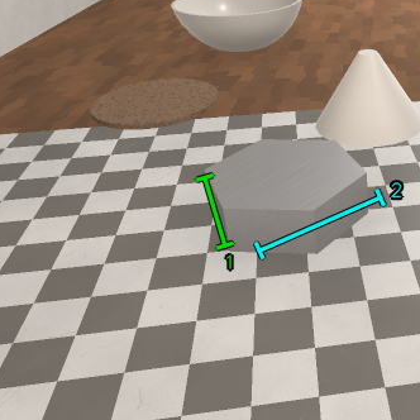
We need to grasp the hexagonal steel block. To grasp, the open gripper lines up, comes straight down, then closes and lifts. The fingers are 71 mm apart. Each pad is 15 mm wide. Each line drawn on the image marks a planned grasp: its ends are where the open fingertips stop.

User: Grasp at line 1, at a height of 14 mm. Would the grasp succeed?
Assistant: No
